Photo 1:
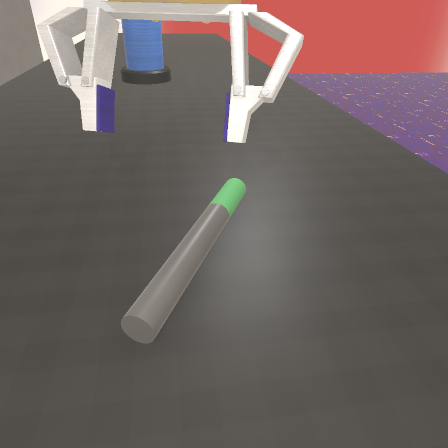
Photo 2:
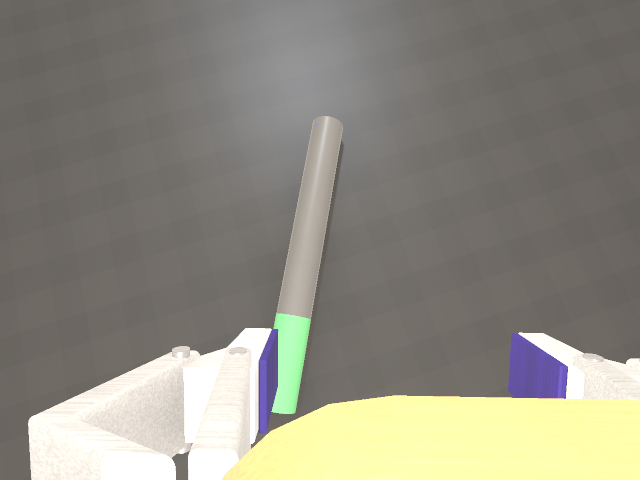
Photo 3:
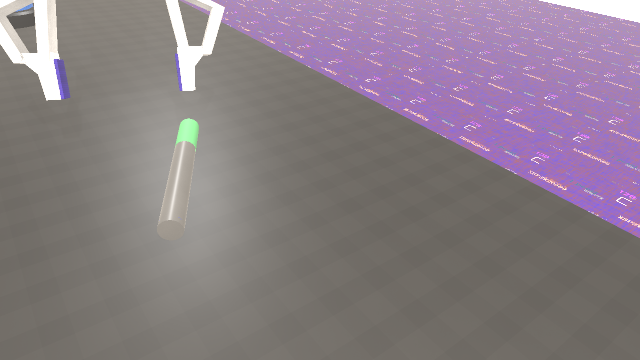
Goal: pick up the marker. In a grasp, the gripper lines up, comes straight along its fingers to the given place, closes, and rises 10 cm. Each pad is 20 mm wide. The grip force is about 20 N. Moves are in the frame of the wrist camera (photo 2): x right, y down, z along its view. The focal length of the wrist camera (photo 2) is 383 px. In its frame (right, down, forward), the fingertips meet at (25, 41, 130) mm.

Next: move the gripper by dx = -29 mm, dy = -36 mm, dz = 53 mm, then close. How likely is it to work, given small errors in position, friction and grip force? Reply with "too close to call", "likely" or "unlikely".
likely

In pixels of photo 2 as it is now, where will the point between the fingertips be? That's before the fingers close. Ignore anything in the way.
(312, 248)

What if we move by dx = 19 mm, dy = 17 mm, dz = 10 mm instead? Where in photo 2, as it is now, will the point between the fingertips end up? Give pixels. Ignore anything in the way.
(439, 397)

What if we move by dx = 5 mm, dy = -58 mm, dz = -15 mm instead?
(420, 183)

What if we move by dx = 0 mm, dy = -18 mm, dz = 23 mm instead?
(382, 296)

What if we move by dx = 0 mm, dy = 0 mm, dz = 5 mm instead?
(390, 355)
